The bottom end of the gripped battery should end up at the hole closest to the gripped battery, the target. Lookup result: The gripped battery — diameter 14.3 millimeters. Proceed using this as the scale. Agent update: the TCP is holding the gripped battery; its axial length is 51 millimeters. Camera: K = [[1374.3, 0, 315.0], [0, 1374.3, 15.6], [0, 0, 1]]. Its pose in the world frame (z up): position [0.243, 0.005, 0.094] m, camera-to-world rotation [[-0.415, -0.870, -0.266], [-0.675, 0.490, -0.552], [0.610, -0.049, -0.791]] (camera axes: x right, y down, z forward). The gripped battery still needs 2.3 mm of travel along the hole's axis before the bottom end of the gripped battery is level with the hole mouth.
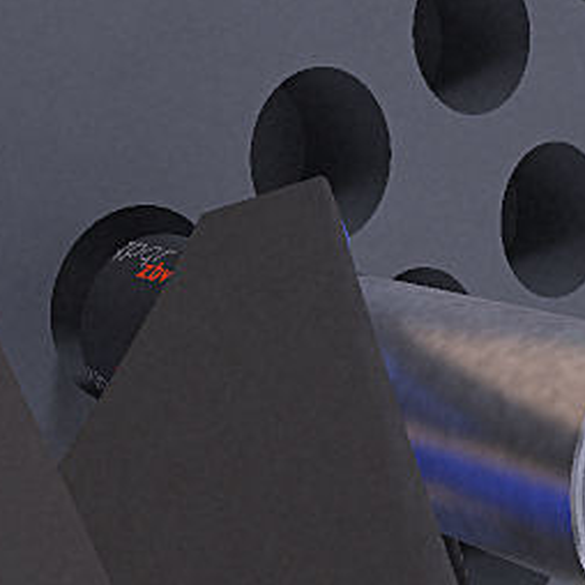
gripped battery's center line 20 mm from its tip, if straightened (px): [300, 356]
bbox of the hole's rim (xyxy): [50, 205, 222, 406]
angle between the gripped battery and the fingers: 43°
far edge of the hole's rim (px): [219, 323]

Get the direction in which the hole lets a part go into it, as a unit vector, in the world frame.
[0.00, 0.00, -1.00]
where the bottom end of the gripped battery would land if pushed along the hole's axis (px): [139, 316]

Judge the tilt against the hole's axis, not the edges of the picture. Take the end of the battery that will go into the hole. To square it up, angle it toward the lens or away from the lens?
Away from the lens

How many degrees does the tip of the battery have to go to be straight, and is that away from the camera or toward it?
3°, away from the camera
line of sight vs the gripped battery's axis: 35°

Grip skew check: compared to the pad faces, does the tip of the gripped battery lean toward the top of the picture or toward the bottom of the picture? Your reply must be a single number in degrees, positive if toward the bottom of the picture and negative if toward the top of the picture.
0

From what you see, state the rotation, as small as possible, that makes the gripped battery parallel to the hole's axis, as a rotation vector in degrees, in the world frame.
[-1, 3, 0]

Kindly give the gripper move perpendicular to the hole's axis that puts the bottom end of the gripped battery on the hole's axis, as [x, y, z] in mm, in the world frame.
[0.8, -0.6, 0.0]

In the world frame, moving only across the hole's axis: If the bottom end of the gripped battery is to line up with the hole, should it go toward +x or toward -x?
+x
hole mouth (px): [140, 304]
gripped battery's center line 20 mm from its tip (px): [308, 366]

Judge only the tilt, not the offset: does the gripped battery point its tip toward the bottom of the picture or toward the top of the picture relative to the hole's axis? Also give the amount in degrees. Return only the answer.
up, 2°

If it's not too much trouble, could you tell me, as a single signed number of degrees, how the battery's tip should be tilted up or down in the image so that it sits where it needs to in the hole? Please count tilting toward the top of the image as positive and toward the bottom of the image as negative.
-2°
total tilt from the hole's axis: 3°
